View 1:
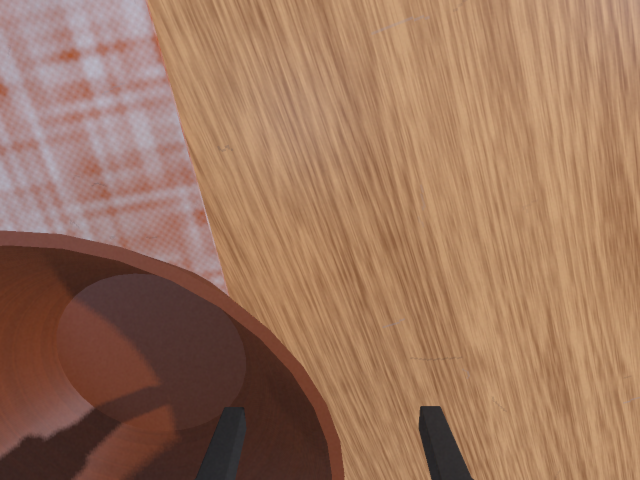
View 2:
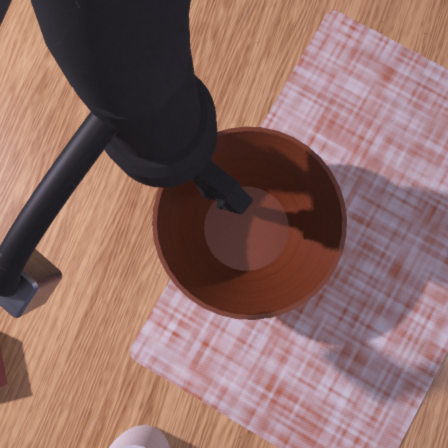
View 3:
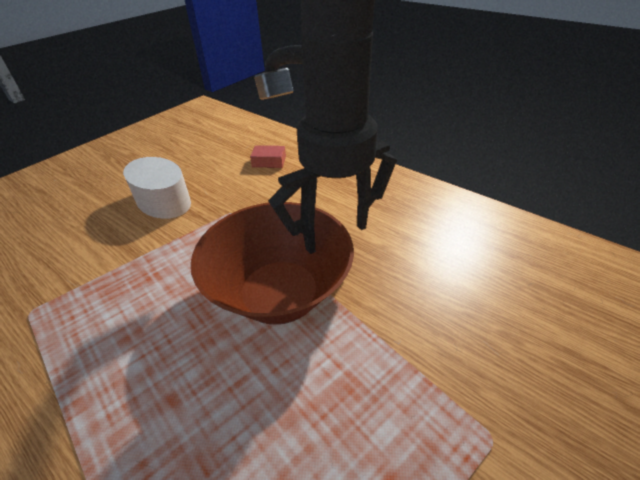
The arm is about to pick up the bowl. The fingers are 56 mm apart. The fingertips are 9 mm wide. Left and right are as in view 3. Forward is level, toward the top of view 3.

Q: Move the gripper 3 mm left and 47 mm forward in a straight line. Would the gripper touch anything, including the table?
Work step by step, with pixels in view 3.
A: Path of the gripper's tip: (336, 238) to (332, 209)
Height above the table: 36 mm to 36 mm
After 21 mm, a finger hits the bowl at (309, 232).
Answer: Yes
